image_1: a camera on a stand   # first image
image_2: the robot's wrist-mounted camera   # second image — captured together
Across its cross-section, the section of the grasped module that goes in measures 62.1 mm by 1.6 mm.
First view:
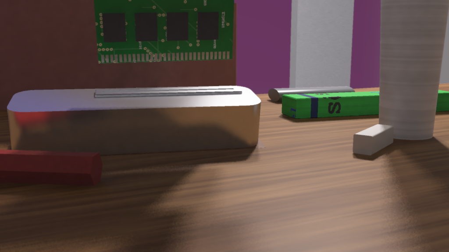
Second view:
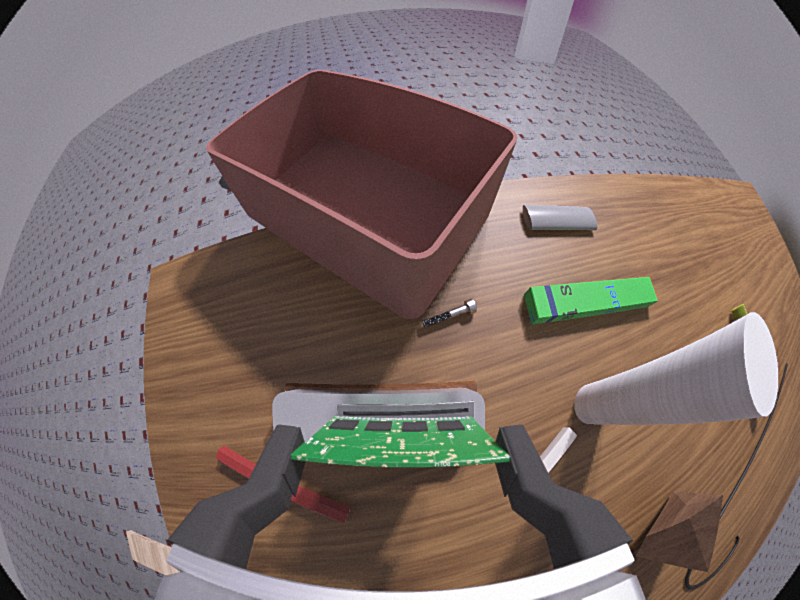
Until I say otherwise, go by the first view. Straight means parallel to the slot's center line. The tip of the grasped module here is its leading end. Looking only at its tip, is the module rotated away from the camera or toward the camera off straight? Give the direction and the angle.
Away from the camera, 3.3°

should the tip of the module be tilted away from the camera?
no

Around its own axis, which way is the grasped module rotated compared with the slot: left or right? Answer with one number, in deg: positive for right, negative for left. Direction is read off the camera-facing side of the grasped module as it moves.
-1.4

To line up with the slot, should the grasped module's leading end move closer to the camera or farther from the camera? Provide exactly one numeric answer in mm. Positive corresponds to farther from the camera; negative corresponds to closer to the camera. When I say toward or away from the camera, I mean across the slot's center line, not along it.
1

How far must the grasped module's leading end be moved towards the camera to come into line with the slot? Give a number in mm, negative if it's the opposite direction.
-1

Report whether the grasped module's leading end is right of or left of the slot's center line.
Left

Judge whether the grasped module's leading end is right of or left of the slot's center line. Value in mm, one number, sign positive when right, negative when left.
-2

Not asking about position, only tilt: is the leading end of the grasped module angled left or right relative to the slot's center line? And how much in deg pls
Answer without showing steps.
Right, 1.3°

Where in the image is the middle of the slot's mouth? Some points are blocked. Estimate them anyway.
x=170, y=90

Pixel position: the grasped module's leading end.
x=166, y=61

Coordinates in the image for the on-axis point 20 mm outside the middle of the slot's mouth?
x=170, y=48

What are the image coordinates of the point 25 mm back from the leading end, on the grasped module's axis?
x=165, y=6

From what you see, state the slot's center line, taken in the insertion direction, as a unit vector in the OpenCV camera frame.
[-0.04, 0.94, 0.34]

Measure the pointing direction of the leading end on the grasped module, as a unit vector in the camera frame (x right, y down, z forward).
[-0.02, 0.92, 0.39]

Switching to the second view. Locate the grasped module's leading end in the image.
x=402, y=419

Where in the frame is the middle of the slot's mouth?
x=405, y=413

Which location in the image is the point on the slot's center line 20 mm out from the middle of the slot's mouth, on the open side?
x=406, y=420

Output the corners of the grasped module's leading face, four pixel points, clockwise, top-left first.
x=337, y=415, x=469, y=416, x=469, y=419, x=337, y=419

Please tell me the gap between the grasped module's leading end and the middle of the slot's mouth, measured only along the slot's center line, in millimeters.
14 mm

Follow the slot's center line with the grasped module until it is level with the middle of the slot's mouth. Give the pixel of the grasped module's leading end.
x=402, y=414

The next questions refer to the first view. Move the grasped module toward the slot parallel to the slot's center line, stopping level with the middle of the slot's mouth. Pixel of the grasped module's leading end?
x=166, y=90
